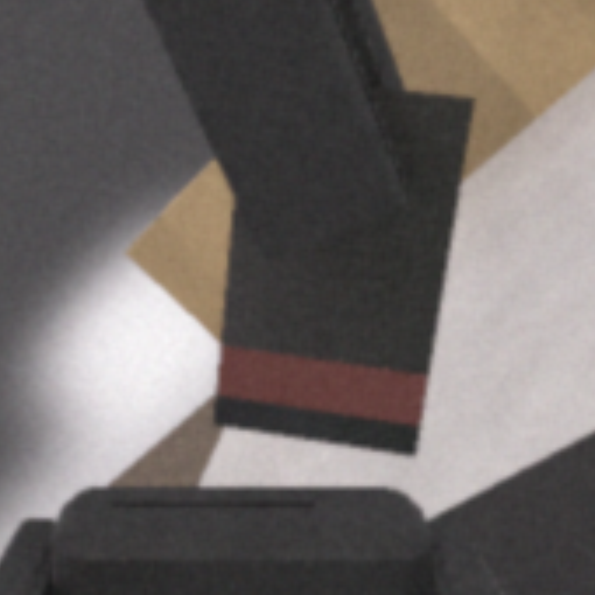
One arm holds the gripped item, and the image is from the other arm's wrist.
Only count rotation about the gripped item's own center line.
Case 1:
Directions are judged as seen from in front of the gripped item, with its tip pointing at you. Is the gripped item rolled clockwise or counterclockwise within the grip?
Clockwise

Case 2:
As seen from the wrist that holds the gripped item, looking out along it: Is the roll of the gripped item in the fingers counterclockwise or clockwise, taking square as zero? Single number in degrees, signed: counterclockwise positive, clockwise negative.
14
